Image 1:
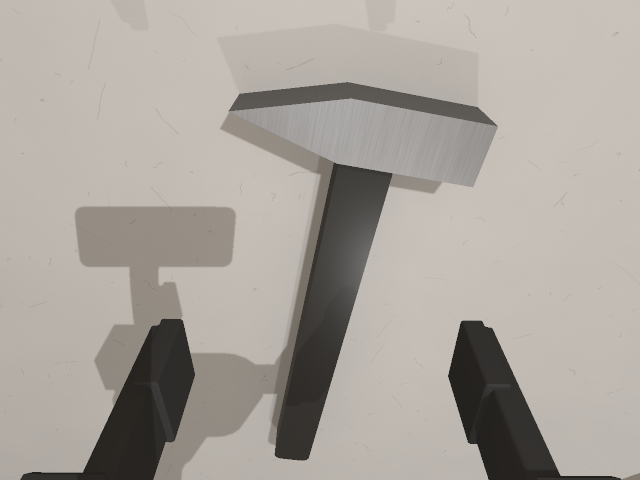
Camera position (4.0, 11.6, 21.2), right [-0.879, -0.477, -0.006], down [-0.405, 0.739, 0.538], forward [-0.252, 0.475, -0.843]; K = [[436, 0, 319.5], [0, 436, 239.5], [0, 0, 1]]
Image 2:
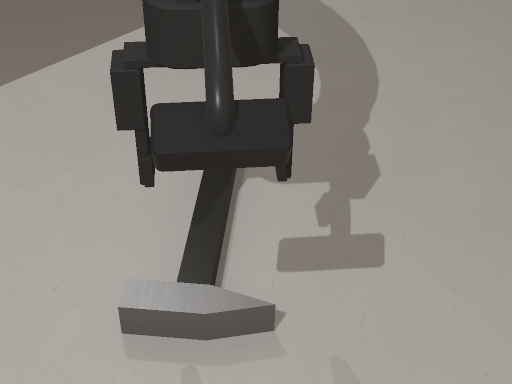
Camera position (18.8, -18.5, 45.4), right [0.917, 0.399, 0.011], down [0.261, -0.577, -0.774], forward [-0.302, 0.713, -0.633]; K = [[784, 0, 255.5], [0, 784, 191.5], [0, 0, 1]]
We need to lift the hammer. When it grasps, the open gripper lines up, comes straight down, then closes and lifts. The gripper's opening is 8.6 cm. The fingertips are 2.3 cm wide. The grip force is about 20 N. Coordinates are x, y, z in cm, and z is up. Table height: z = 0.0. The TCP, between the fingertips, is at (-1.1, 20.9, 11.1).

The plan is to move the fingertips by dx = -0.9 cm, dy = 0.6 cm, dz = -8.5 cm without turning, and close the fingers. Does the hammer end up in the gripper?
No.

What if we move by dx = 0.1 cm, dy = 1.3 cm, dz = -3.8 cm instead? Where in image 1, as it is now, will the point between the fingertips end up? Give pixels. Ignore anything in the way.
(304, 298)

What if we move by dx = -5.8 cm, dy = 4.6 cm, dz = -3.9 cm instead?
(381, 388)
